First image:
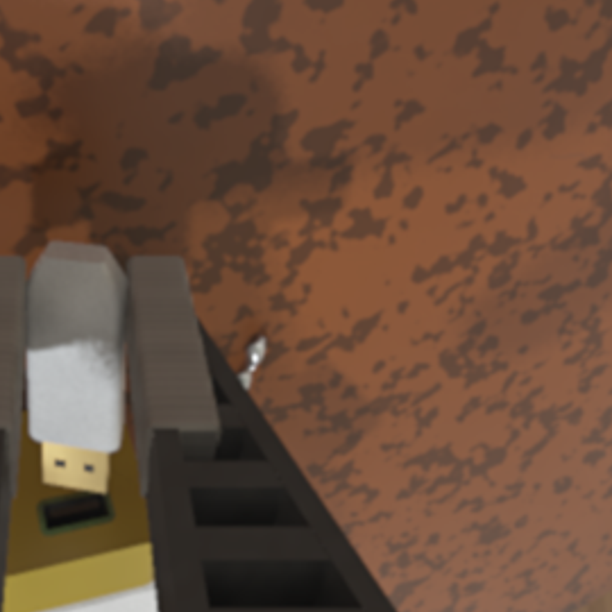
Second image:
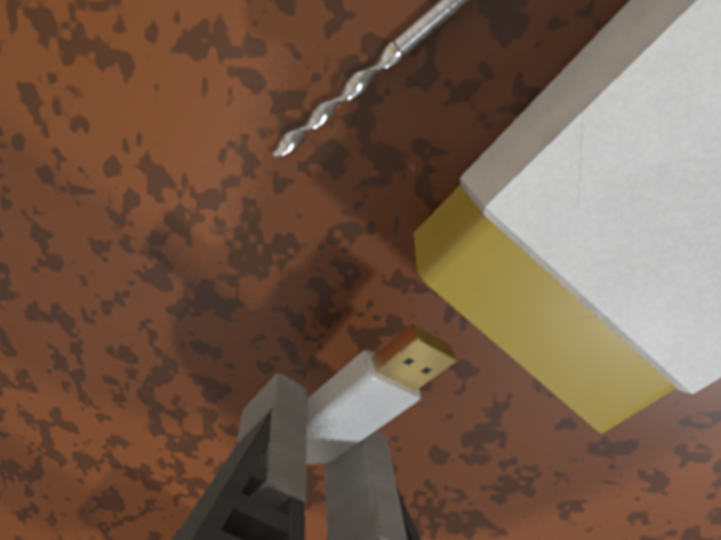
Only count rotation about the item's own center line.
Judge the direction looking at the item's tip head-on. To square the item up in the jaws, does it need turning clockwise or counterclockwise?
Clockwise
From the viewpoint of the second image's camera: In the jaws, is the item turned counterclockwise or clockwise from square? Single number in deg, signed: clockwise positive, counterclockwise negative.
-11
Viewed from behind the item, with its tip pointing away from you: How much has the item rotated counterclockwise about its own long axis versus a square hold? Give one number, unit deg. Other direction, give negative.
-11
